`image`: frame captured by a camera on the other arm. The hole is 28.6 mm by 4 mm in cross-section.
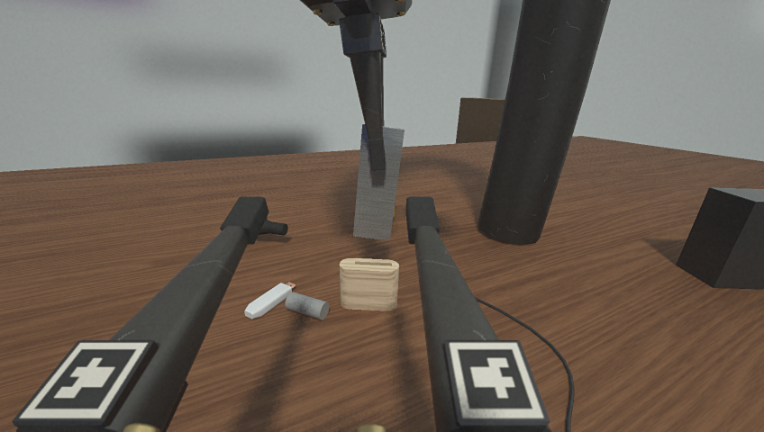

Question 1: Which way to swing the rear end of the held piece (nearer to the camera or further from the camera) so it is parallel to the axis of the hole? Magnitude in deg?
1 degree further
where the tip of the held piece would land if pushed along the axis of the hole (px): (371, 263)
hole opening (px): (373, 263)
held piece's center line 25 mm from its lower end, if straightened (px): (372, 206)
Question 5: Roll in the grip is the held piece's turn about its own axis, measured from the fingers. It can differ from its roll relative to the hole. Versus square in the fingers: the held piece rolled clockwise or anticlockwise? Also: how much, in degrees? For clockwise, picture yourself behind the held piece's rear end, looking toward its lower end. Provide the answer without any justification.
0 degrees
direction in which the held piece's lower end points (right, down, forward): [-0.11, 0.92, 0.38]
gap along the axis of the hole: 21.9 mm
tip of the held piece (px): (371, 237)
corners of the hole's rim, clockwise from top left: (355, 261), (392, 263), (392, 265), (354, 264)
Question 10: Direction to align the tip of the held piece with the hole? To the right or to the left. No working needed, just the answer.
right
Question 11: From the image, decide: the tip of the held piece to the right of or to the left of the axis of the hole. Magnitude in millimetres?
1.7 mm left
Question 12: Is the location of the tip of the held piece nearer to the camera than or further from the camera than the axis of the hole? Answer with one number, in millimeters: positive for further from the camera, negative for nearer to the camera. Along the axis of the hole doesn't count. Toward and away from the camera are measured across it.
0.0
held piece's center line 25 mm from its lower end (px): (374, 206)
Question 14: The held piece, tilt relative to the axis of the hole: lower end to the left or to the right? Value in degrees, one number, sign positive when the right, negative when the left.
-5
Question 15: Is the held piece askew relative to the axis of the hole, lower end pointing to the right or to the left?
left
